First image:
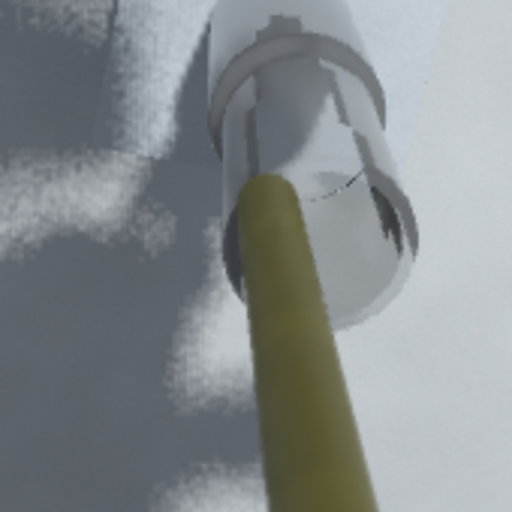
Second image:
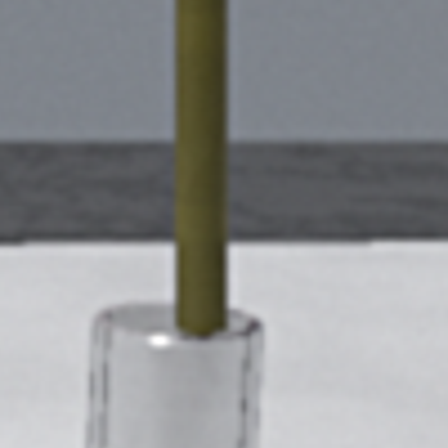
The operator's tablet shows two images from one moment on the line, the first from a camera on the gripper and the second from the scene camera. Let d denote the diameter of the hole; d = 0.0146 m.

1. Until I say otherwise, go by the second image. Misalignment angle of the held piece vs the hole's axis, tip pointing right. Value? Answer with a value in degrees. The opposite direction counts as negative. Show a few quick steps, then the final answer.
Tip at (201, 328)
30 mm back along its center line: (201, 32)
If it were straight, that would be at (217, 29)
The difference has a component of 15.8 px left
At about 10.26 px/mm, that's 15.8 / 10.26 = 1.5 mm
Its tail end leans asin(1.5 / 30) = 3° that way, so its tip points right
Answer: 3

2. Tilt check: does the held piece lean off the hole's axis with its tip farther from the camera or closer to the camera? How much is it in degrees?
3 degrees farther

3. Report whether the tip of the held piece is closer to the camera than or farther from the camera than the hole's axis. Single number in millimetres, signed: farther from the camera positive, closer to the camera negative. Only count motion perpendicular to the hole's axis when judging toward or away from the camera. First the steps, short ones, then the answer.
The second image: tip at (201, 328), hole at (178, 320)
The first image: tip at (267, 203), hole at (322, 248)
Let g be the gap along the axis, d the offset away from the second image's camera, and s the offset to the right in the second image
s ≈ 2.4 mm
In the second image it looks -0.7 mm out along the axis: 0.97 g + 0.23 d = -0.7
In the first image it looks -4.8 mm out along the axis: 0.43 g + 0.87 d + 0.23 s = -4.8
Solving: g = 0.8 mm, d = -6.6 mm
Answer: -6.6

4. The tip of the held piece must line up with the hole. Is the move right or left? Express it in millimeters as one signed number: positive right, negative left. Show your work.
Tip at (201, 328), hole at (178, 320)
Gap along the axis ≈ 0.8 mm
Pushed straight in, it lands at (201, 336)
Its miss has a component of 23.8 px right
Scale that way ≈ 9.93 px/mm
Offset = 23.8 / 9.93 = 2.4 mm
Answer: -2.4
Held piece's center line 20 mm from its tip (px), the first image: (283, 294)
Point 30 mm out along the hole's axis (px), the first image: (358, 443)
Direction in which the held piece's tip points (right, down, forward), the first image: [-0.21, -0.19, 0.96]
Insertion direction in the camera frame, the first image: [-0.18, -0.26, 0.95]
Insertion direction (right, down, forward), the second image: [-0.04, 0.97, 0.23]
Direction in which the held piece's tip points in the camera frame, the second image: [0.01, 0.96, 0.28]
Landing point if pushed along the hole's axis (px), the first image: (266, 199)

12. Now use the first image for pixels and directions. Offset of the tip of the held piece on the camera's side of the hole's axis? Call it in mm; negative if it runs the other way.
5.5

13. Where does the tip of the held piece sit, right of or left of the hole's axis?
Left
